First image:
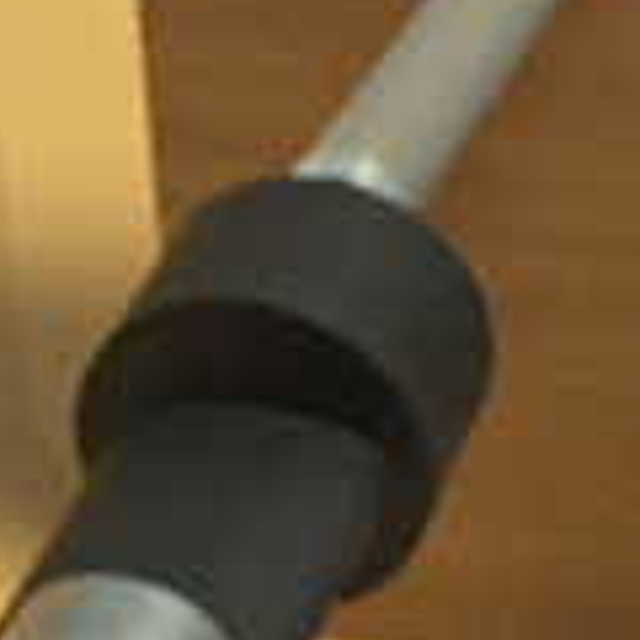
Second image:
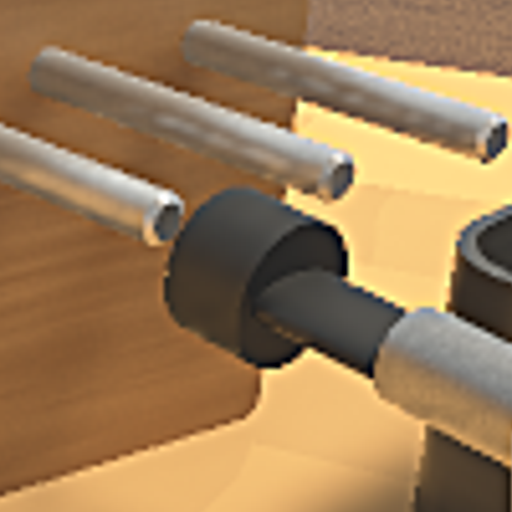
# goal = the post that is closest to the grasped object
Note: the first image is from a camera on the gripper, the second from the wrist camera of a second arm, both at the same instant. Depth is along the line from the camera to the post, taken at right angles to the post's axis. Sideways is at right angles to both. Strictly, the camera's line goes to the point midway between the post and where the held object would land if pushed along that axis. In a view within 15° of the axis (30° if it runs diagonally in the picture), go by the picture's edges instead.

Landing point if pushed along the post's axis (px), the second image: (175, 240)
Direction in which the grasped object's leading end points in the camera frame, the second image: [-0.61, -0.47, 0.64]
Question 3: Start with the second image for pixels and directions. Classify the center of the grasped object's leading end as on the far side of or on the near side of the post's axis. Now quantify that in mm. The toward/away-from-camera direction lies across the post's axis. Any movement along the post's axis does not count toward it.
Far side, 2.3 mm
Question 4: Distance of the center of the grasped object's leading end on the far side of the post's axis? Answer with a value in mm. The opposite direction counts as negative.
+2.3
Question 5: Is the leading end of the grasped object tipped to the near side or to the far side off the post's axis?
Near side
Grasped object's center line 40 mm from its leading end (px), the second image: (500, 400)
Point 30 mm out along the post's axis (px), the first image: (119, 527)
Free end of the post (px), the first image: (340, 216)
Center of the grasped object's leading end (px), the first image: (326, 326)
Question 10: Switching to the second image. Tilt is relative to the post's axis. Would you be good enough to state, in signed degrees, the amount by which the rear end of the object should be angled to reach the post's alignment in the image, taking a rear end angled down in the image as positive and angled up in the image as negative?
-3°
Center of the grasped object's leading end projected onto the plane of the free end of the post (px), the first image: (368, 262)
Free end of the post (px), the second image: (168, 222)
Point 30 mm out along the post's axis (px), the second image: (368, 304)
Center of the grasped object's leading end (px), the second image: (217, 258)
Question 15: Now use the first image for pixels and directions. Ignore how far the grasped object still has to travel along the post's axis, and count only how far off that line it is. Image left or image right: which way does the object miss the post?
Image right
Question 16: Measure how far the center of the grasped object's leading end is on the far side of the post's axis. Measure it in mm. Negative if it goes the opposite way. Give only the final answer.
+1.3
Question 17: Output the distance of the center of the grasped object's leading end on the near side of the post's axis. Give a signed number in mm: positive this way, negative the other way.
-1.3
